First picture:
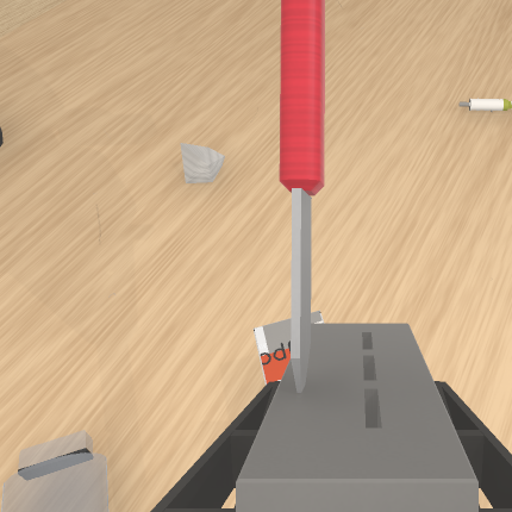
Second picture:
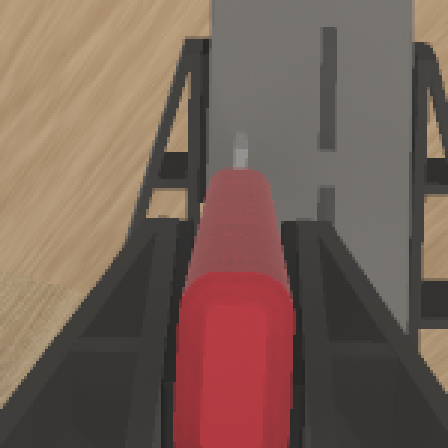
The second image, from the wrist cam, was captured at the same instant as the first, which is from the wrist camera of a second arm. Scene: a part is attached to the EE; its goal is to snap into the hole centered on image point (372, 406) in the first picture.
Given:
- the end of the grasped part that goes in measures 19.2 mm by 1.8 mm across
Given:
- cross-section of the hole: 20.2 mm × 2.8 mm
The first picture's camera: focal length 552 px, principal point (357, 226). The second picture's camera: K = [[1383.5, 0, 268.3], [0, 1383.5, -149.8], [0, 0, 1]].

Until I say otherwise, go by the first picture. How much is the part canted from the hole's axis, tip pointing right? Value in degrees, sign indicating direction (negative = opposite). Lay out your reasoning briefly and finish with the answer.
Tip at (301, 388)
50 mm back along its center line: (302, 146)
If it were straight, that would be at (300, 144)
The difference has a component of 1.3 px right
At about 4.87 px/mm, that's 1.3 / 4.87 = 0.3 mm
Its back end leans asin(0.3 / 50) = 0° that way
So: 0
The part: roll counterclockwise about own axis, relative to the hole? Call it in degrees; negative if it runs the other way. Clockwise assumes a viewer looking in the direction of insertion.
-1
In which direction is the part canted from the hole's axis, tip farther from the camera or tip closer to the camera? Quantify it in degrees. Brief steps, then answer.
If it were straight, the part would be seen about 72° from end-on
It's seen about 76° from end-on
Its back end leans 76 - 72 = 4° farther from the camera, so its tip points closer to the camera
So: Closer, 4°
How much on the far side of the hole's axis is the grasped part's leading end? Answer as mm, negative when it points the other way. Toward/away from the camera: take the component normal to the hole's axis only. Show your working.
The first picture: tip at (301, 388), hole at (372, 406)
The second picture: tip at (238, 190), hole at (324, 249)
Let g be the gap along the axis, d the offset away from the first picture's camera, and s the offset to the right in the first picture
s ≈ -13.9 mm
In the first picture it looks 3.4 mm out along the axis: 0.94 g + 0.34 d + 0.02 s = 3.4
In the second picture it looks -12.3 mm out along the axis: 0.23 g - 0.95 d + 0.22 s = -12.3
Solving: g = 0.4 mm, d = 9.8 mm
So: 9.8
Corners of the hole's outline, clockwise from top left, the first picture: (364, 388), (377, 388), (382, 428), (365, 428)
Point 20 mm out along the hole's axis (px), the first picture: (372, 301)
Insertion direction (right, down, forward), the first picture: [0.00, 1.00, 0.04]
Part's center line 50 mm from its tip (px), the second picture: (237, 231)
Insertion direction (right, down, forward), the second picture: [-0.02, 0.06, 1.00]
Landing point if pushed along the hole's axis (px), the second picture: (238, 189)
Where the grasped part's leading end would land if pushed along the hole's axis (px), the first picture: (301, 390)
